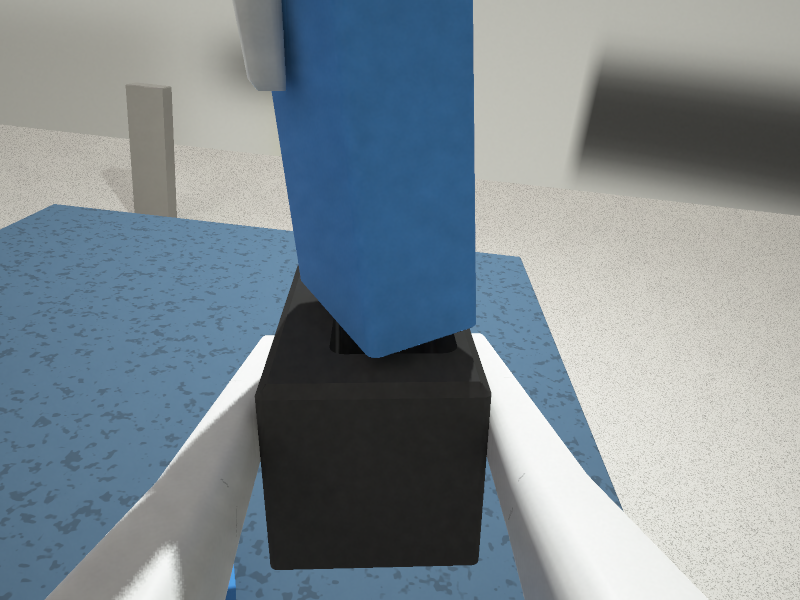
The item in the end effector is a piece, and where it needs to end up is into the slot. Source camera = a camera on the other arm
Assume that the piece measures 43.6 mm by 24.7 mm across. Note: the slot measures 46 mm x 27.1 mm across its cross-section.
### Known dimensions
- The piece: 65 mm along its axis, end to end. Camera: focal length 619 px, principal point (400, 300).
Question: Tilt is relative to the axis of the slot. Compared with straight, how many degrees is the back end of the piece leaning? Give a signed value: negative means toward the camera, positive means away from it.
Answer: -4.9°
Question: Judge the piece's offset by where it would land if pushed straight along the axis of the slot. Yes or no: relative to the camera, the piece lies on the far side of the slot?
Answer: No
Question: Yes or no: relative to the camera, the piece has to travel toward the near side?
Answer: No
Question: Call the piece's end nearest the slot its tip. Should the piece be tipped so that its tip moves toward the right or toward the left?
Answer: Its tip should move toward the left.
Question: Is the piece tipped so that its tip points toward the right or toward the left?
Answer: Its tip points toward the right.
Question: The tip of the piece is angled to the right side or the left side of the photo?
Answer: It is angled to the right side.
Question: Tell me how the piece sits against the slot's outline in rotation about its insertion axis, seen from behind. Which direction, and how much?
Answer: Counterclockwise, 24.2 degrees
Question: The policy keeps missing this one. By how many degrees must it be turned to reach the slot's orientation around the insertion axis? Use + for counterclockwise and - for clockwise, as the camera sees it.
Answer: -24.2°
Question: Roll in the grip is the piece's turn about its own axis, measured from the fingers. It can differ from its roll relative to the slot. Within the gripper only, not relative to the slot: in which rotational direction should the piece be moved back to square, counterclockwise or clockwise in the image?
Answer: Clockwise
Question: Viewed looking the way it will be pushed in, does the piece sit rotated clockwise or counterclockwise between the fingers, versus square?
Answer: counterclockwise
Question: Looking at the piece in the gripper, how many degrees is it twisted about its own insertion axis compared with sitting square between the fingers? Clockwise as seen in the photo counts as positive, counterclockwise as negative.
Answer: -9.9°
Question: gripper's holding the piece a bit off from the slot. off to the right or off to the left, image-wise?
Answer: to the left
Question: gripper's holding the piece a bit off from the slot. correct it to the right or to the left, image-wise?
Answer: to the right
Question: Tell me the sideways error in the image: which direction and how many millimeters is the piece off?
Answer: Left, 2.3 mm
